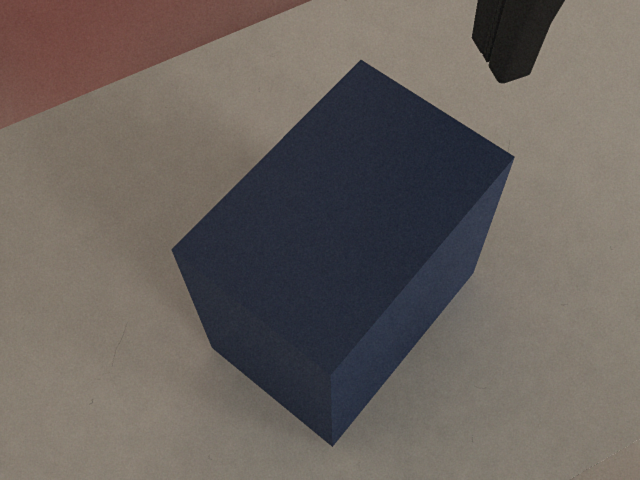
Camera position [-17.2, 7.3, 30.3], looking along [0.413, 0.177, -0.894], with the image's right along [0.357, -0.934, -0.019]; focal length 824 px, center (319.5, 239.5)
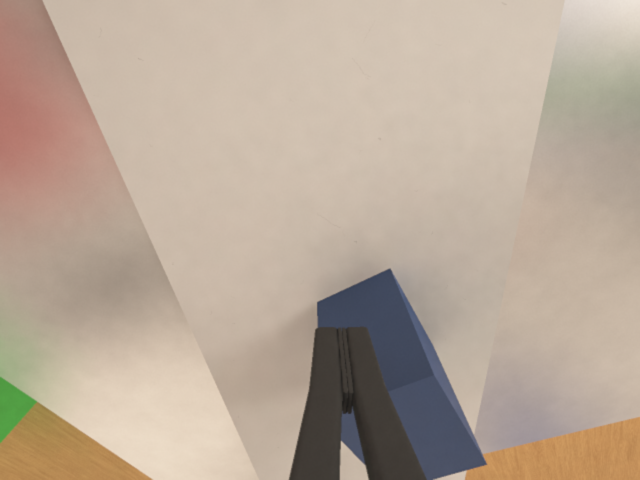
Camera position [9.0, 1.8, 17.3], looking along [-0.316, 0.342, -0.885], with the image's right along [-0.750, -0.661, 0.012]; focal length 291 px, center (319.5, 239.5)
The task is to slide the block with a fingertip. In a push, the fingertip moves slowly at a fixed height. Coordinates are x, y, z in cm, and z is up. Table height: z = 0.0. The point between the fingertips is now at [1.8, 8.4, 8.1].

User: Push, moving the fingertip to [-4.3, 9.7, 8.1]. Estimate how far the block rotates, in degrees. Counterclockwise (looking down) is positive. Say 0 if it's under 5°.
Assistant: -18

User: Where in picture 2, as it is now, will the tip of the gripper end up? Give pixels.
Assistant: [410, 406]

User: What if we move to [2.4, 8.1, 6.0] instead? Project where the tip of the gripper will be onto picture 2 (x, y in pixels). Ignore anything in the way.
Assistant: [334, 296]

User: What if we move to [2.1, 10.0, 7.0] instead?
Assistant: [313, 335]

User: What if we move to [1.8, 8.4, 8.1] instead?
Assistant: [341, 336]

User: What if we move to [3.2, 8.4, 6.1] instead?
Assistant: [316, 292]

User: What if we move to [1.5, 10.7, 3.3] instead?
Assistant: [313, 301]

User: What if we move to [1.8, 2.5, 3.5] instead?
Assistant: [414, 203]

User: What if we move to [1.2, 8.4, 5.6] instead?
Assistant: [346, 306]

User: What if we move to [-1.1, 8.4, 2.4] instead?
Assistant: [367, 292]
